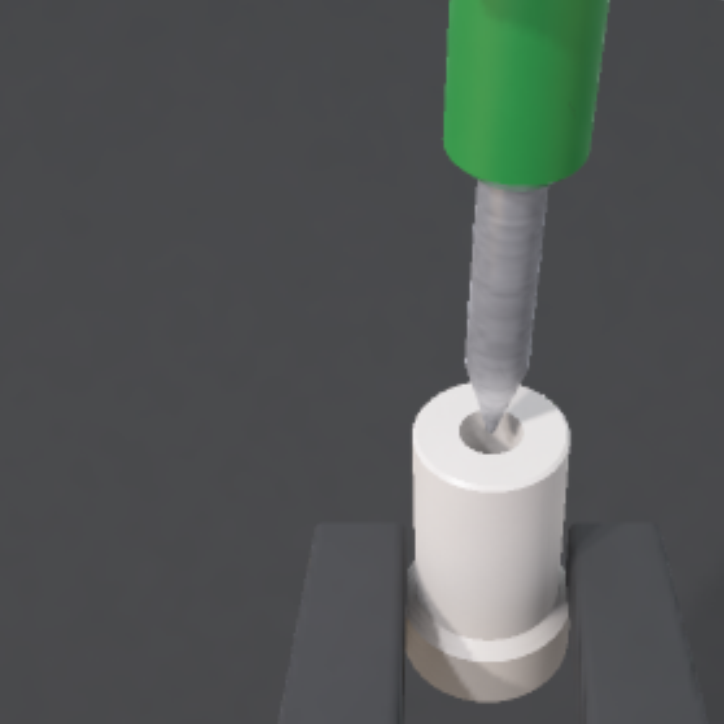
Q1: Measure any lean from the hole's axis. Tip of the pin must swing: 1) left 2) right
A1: 2
